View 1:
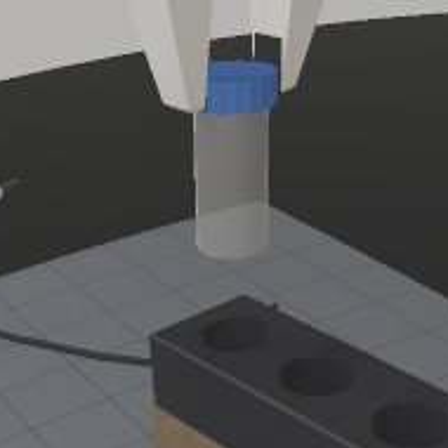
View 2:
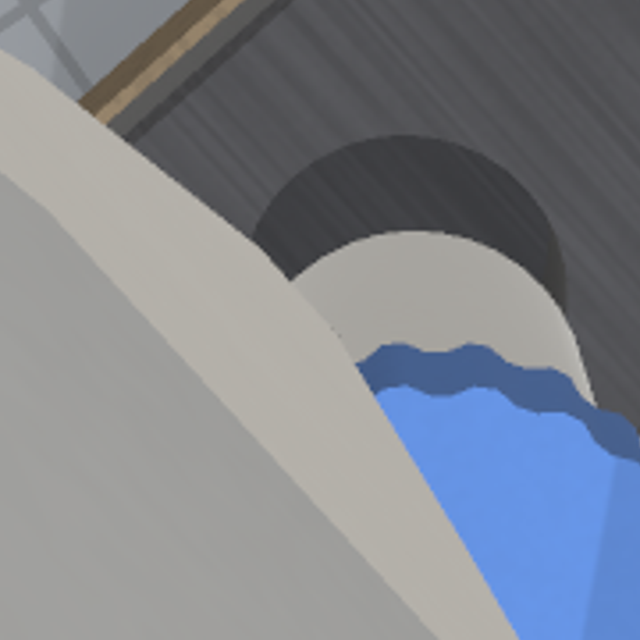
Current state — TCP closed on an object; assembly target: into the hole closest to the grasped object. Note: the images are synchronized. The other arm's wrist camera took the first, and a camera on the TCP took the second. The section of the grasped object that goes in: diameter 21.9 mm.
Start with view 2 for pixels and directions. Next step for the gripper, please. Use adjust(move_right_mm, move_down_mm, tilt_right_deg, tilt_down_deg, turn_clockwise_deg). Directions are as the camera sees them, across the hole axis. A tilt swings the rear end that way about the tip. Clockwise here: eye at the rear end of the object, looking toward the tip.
adjust(-0.3, -0.3, 0, 0, 0)
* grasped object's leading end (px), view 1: x=232, y=247
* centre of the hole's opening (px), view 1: x=235, y=334
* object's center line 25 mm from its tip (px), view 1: x=231, y=172
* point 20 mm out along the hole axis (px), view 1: x=234, y=279
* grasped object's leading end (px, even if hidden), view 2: x=414, y=396
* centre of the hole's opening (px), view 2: x=403, y=297
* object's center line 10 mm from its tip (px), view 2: x=417, y=433
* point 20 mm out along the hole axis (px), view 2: x=407, y=354
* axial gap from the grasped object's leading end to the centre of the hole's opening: 31.3 mm
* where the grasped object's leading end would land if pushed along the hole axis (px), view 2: x=407, y=301
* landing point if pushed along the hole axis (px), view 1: x=234, y=334

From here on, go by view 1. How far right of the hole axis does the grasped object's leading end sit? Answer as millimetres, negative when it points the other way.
-0.3
